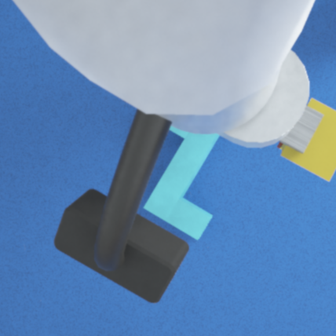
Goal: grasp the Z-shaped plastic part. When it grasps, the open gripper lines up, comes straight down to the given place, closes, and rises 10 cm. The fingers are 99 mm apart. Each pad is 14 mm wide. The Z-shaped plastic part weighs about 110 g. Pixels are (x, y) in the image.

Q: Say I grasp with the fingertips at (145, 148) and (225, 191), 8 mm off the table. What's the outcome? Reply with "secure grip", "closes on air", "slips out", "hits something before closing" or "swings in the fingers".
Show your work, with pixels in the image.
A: Way in: clear.
The fingers overlap it by 17 mm from their tips.
Width at the pads: 27 mm
Once gripped, the pads press on it head-on.
Weight: about 110 g
Center of mass: (183, 168), 1 mm horizontally from the middle of where it's gripped
The pads can hold that.
Answer: secure grip
